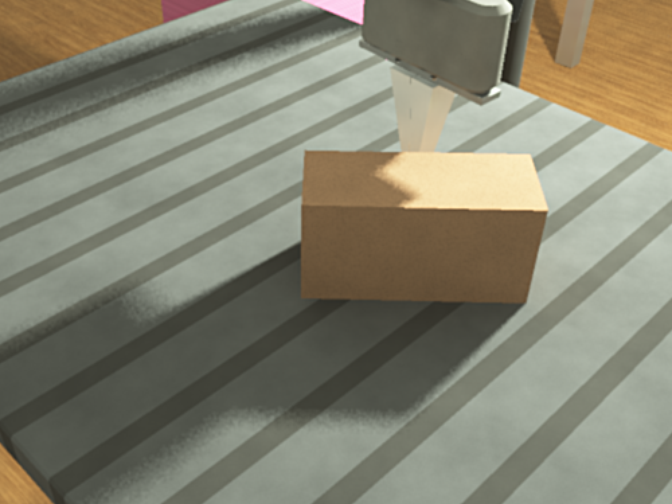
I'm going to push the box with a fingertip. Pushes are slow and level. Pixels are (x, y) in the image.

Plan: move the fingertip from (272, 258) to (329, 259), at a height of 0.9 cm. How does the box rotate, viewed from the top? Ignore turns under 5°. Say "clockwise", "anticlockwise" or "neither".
neither
